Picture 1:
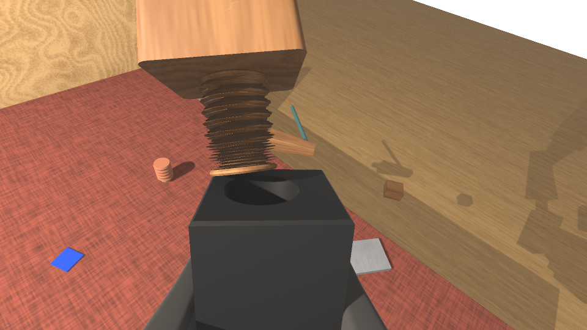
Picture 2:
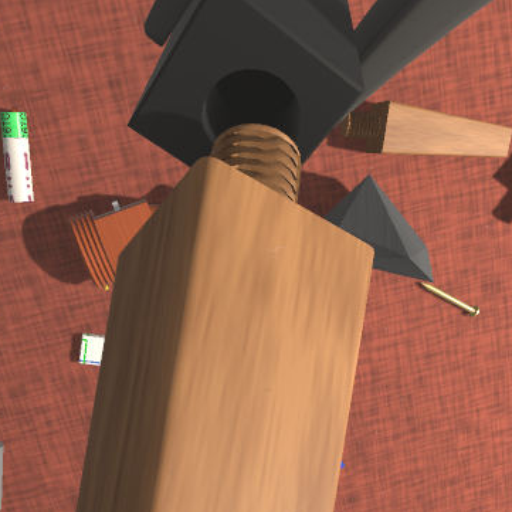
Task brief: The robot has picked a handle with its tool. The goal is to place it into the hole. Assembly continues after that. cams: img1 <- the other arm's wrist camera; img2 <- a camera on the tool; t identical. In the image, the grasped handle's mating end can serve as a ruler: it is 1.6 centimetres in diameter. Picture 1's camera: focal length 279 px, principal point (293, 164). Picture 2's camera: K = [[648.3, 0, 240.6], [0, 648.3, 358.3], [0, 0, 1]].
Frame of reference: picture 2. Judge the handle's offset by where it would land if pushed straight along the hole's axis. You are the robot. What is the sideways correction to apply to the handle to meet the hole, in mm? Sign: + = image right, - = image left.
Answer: -1.6 mm
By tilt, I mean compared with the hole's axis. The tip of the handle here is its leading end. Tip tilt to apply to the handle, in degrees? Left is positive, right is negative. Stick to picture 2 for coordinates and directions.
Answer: +2°
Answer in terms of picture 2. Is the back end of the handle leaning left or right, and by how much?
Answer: Left, 2°
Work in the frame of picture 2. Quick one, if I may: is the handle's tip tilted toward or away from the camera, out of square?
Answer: Toward
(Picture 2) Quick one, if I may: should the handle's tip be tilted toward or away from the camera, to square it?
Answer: Away
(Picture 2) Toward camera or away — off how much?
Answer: 5.3 mm away from the camera.
